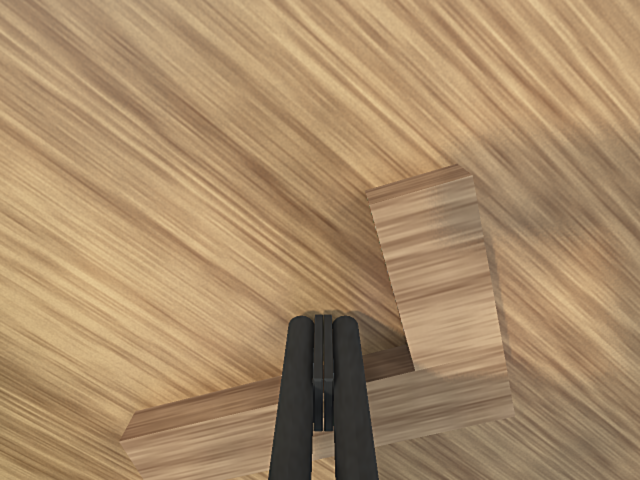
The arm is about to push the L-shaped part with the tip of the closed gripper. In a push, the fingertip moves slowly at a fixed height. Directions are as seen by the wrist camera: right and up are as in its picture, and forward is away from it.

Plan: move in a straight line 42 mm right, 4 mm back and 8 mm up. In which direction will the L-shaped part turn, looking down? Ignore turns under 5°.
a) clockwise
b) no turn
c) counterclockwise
a

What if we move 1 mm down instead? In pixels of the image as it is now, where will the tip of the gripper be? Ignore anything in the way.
[323, 341]

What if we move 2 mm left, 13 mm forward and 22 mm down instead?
[315, 391]
